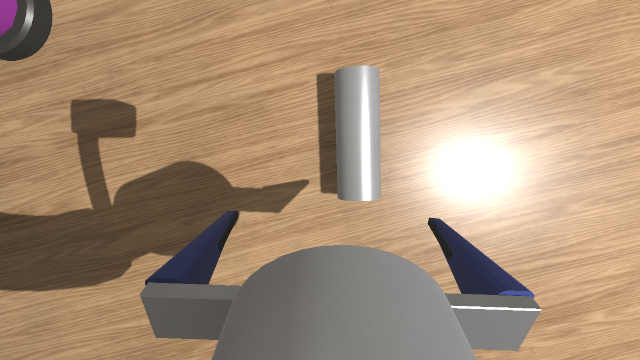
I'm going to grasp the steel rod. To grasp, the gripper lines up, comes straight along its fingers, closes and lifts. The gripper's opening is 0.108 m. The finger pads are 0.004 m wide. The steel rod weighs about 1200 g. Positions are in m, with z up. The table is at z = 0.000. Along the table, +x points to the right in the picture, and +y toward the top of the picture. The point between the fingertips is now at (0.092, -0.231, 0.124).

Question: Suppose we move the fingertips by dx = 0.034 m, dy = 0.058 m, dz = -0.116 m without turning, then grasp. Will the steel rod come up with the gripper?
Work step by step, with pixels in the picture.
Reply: Open fingertips: (307, 127) and (418, 131)
Their height above the table: 0.009 m
Way in: clear.
The fingers overlap it by 0.035 m from their tips.
Width at the pads: 0.040 m
Once gripped, the pads press on it head-on.
Weight: about 1200 g
Center of mass: (357, 136)
The pads can hold that.
Answer: Yes

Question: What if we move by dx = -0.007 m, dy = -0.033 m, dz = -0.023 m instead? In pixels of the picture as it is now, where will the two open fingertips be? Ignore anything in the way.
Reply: (239, 254) and (401, 260)

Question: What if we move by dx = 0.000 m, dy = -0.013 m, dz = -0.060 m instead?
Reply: (261, 211) and (397, 216)

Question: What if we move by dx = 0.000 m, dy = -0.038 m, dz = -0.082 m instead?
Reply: (267, 233) and (389, 238)
